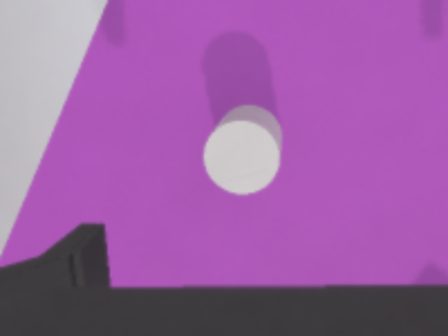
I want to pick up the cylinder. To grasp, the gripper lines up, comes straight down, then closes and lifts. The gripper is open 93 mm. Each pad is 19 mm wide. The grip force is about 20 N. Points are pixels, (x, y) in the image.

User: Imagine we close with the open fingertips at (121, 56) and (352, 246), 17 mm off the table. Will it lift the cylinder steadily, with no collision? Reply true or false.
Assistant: true
